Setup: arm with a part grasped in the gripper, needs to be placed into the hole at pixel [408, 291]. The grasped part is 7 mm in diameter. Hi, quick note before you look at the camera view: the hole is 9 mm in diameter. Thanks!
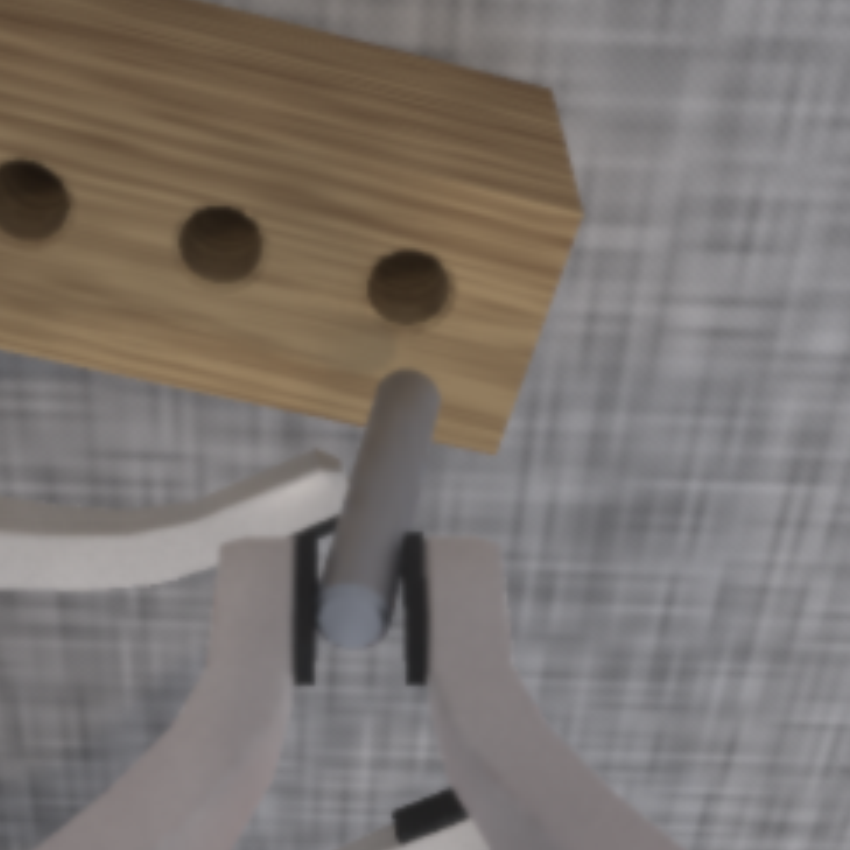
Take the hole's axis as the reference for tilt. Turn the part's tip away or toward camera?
toward
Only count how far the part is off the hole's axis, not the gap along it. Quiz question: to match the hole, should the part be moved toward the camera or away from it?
Toward it
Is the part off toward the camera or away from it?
away
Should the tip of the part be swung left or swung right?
It should be swung left.
